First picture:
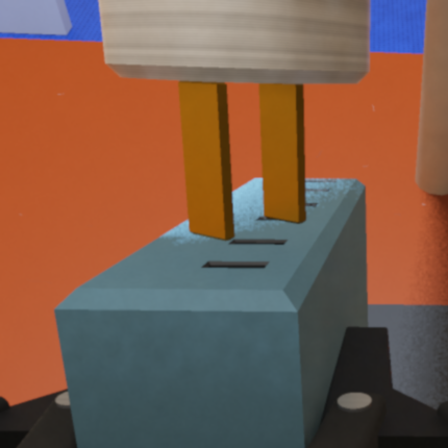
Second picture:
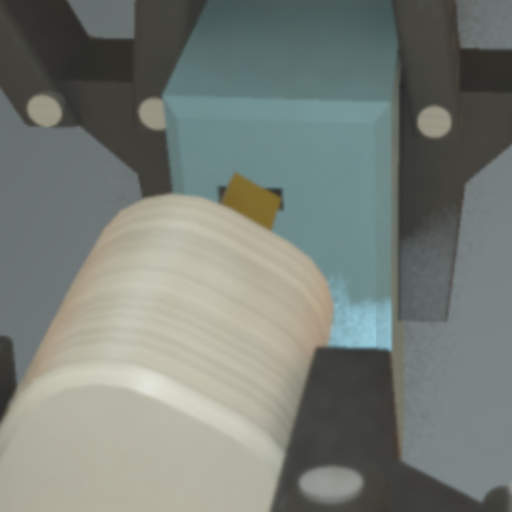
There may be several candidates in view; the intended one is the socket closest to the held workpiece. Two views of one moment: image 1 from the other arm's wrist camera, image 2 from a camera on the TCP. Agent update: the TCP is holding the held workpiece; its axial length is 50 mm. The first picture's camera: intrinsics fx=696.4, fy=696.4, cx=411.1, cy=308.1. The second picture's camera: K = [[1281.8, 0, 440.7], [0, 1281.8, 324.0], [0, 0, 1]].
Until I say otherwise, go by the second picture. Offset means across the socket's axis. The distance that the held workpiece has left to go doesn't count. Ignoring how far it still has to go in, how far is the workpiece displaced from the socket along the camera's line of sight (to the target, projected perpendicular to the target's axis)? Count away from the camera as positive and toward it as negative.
-4.2 mm

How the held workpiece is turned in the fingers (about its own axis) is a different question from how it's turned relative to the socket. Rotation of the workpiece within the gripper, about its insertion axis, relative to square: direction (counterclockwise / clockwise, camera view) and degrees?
clockwise, 32.0°

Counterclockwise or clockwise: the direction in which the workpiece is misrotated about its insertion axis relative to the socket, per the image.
clockwise

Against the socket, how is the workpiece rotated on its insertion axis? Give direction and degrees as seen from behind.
Clockwise 32.0°

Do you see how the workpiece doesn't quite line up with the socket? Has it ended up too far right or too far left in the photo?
It's ended up too far left.
